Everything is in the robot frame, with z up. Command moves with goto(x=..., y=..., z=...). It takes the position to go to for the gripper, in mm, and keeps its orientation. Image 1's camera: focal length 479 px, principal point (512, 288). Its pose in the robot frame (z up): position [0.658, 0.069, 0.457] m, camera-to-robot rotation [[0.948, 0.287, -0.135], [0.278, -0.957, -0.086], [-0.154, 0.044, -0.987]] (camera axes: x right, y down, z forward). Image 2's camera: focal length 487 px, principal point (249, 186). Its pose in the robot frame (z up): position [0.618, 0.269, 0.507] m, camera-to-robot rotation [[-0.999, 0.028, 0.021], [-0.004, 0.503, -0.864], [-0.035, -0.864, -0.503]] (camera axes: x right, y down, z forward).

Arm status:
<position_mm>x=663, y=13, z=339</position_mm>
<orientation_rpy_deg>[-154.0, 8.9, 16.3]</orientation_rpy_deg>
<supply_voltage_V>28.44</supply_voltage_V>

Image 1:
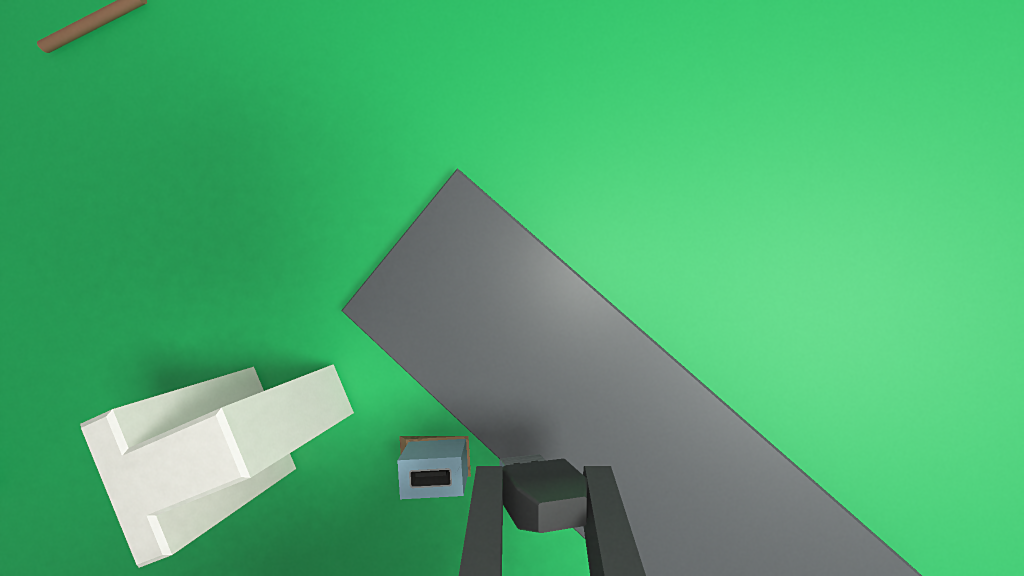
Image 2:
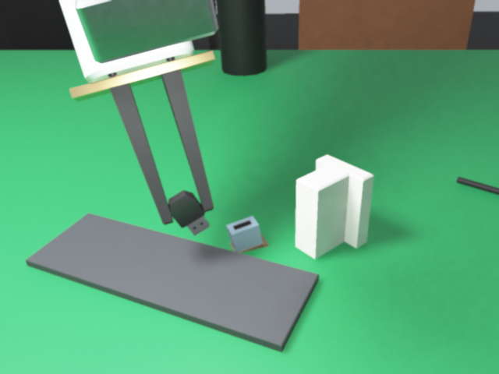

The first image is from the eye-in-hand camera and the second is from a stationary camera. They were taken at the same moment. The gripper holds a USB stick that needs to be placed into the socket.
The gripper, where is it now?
x=663, y=13, z=339
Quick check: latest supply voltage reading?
28.44 V
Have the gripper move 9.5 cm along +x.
goto(x=758, y=13, z=339)
